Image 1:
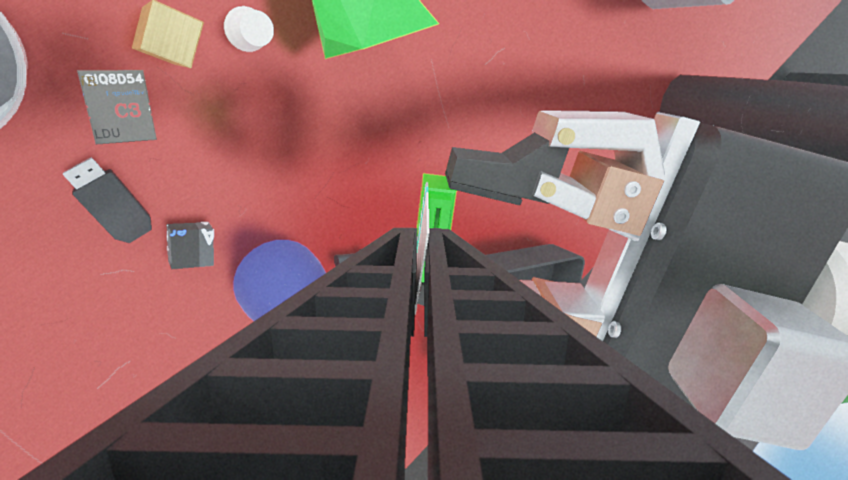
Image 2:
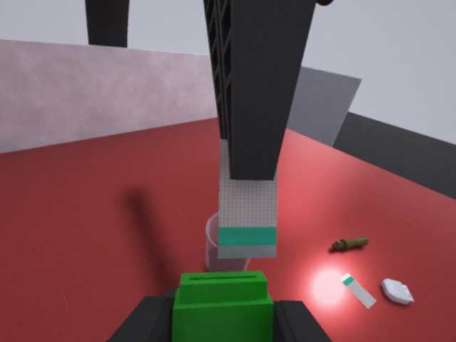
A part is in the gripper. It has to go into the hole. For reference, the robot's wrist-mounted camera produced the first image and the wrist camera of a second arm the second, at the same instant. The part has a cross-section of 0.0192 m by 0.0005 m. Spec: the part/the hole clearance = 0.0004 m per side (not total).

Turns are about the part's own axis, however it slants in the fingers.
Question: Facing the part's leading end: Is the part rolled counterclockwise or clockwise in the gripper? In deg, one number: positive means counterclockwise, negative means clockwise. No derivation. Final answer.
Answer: 7
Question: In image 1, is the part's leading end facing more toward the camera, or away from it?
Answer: Away
